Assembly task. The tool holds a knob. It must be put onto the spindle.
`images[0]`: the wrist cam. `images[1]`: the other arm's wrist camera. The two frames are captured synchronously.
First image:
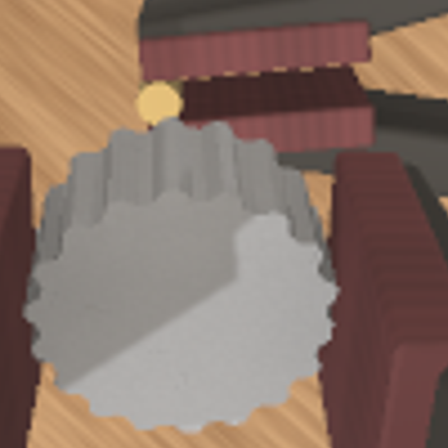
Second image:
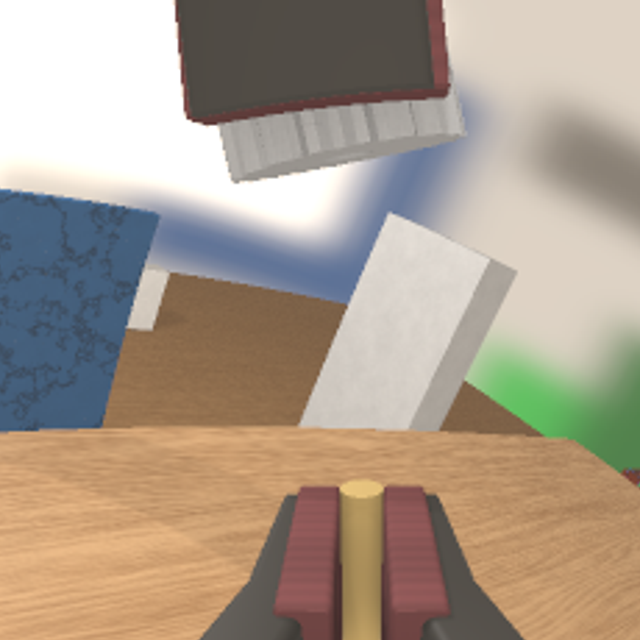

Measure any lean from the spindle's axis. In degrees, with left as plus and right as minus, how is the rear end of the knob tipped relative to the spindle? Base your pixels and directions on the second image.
+12°

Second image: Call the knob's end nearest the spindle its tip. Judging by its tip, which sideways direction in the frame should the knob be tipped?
Left

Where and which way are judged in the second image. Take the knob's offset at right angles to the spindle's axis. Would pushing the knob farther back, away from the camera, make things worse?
No

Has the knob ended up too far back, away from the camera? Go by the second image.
No

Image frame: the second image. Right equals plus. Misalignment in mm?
-1.7 mm

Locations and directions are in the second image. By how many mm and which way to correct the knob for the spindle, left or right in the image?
1.7 mm right
